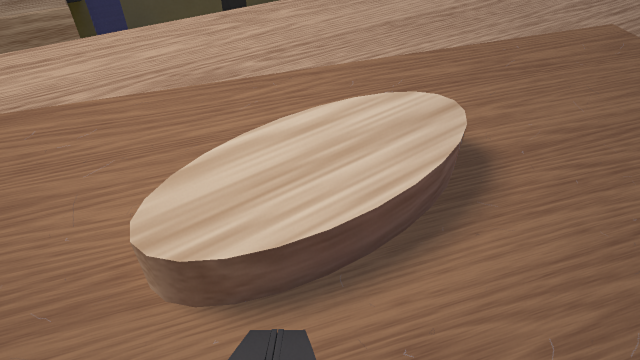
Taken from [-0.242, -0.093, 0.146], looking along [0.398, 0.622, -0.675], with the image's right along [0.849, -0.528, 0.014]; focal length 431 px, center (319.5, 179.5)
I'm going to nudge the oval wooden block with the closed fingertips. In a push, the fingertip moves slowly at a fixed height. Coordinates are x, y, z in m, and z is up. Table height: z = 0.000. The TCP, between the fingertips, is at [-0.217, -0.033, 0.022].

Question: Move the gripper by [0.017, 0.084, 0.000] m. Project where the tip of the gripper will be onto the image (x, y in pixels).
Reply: [224, 164]

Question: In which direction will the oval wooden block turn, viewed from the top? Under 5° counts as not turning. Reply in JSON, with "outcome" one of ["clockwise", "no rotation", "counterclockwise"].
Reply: {"outcome": "clockwise"}

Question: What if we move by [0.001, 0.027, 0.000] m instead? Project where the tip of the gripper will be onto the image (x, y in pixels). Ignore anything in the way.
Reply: [243, 272]

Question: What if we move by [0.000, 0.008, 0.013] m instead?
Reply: [262, 292]
